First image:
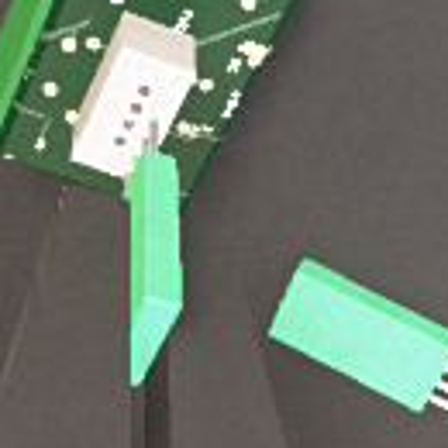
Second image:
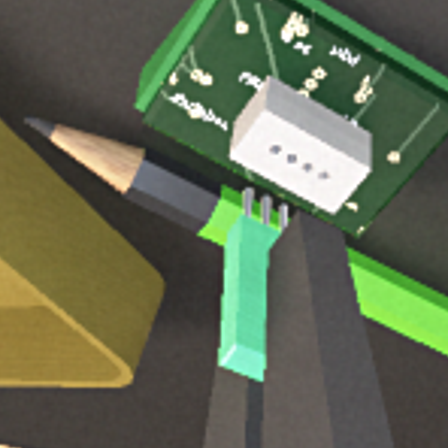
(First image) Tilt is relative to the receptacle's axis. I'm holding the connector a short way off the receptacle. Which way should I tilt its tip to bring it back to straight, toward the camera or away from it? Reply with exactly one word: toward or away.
away
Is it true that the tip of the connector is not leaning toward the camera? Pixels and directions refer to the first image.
No
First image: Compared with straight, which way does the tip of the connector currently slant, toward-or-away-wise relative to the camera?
Toward the camera
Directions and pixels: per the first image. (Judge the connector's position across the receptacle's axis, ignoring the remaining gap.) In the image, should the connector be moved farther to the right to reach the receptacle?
No
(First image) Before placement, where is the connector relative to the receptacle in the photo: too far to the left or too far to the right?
It's too far to the right.
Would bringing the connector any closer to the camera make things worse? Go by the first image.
Yes
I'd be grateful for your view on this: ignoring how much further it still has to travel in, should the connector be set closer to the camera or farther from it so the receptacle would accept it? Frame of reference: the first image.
farther
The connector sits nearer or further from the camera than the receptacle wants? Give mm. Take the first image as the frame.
Nearer, 2.9 mm.
